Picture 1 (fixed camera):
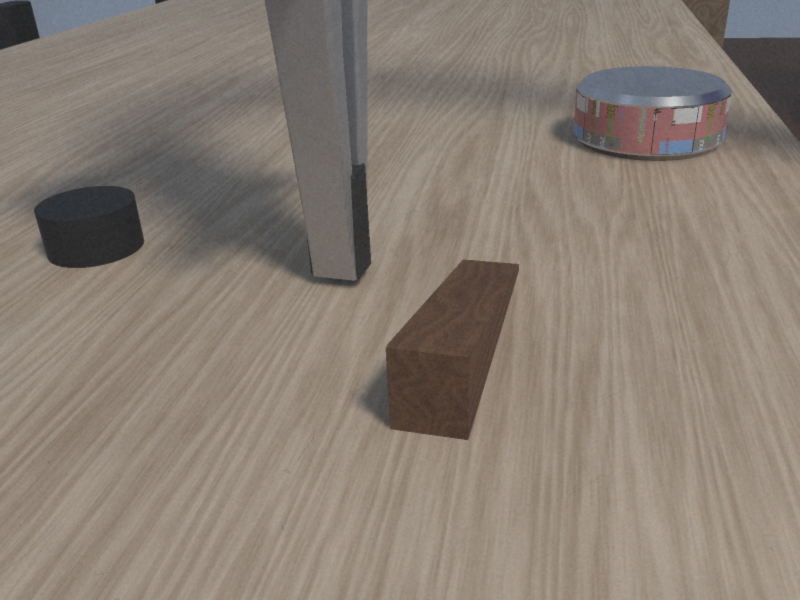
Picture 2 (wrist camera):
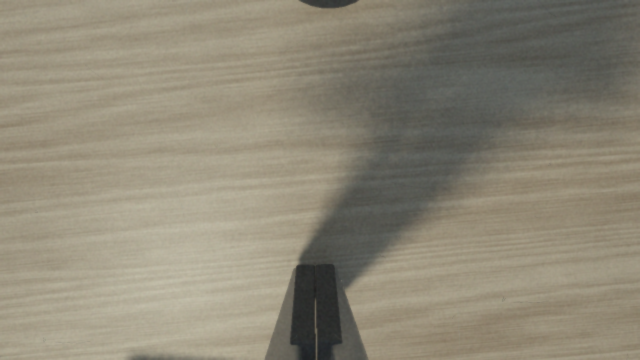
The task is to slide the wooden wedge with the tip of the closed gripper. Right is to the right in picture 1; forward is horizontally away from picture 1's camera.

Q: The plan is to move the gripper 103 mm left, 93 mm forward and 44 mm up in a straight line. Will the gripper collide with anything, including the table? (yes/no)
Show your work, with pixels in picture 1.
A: Path of the gripper's tip: (341, 269) to (133, 108)
Height above the table: 4 mm to 49 mm
Nothing is in the way.
Answer: no
